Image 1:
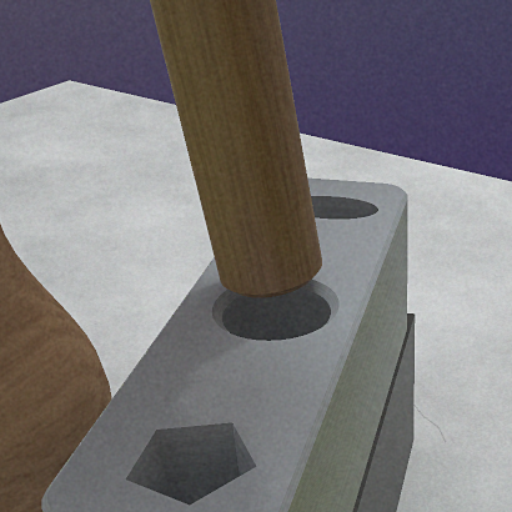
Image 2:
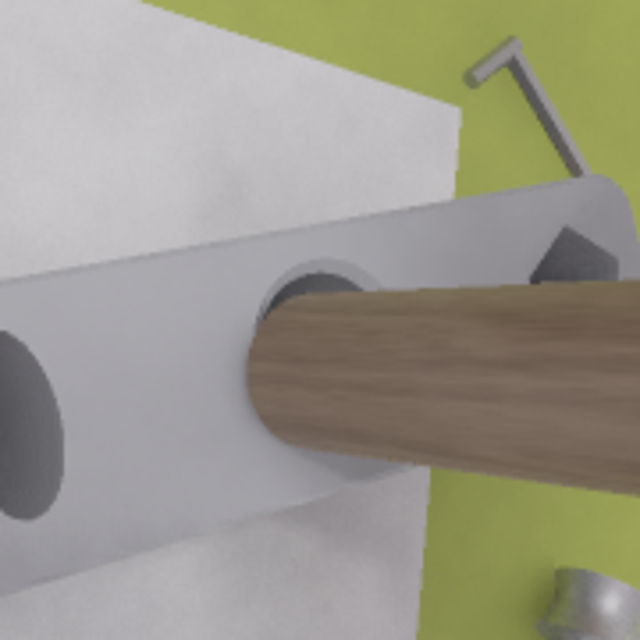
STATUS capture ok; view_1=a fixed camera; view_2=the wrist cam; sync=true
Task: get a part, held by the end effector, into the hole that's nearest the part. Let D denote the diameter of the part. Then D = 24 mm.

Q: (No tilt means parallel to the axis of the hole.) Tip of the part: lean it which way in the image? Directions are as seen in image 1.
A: Left

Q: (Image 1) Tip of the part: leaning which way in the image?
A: Right

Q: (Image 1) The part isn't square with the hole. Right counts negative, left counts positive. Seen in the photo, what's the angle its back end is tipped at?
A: 6°

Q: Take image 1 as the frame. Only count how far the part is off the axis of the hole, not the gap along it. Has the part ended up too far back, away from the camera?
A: Yes

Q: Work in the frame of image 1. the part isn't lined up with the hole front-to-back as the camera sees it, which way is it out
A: back, away from the camera

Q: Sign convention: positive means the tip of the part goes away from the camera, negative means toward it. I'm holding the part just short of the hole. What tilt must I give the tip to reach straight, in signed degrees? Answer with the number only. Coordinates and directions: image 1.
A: 2
